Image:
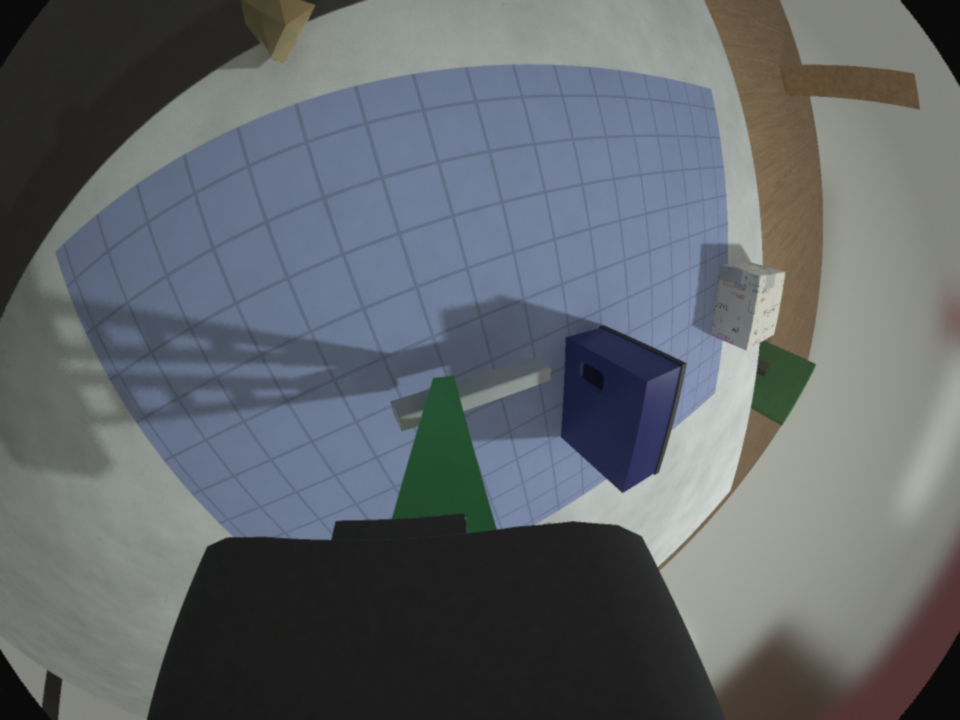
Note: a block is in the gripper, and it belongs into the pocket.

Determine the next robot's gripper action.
Shift the block 12.5 mm down in the image and 4.8 mm away from the camera. Then slide it straight in.
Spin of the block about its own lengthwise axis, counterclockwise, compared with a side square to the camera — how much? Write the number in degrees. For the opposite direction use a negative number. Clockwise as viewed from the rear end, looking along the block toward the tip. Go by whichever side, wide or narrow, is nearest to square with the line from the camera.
-34
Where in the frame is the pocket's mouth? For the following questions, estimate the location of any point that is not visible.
(591, 377)
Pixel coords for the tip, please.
(541, 368)
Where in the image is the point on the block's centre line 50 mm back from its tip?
(449, 399)
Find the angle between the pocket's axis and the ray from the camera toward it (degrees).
53°
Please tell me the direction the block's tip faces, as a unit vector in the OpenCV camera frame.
[0.90, -0.26, 0.36]
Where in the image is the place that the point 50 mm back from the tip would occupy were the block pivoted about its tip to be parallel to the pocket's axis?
(447, 395)
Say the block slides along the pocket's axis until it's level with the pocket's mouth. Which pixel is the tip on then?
(589, 353)
